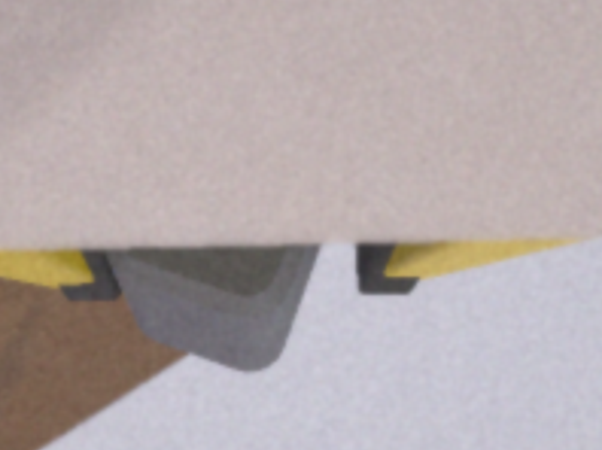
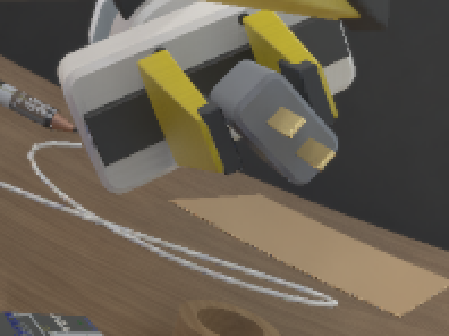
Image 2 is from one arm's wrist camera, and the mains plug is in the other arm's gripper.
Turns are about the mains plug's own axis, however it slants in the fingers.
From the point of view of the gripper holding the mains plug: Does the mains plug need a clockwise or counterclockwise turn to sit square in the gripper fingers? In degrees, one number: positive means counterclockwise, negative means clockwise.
21
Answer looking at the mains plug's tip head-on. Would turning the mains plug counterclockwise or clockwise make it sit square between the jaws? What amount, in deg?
Clockwise, 21°
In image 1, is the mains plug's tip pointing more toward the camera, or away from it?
Away
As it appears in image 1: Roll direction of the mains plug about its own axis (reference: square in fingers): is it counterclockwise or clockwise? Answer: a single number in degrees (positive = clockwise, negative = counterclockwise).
21
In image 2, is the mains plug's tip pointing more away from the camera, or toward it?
Toward
